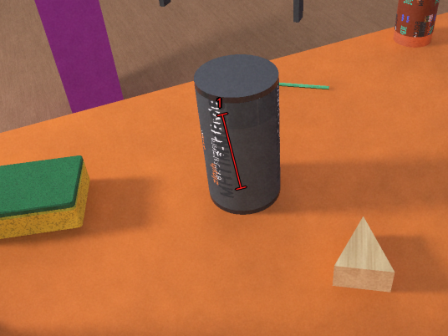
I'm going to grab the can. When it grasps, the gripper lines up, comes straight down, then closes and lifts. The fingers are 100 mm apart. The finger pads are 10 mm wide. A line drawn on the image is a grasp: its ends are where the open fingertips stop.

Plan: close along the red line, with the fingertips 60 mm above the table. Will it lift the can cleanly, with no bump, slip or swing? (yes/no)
yes
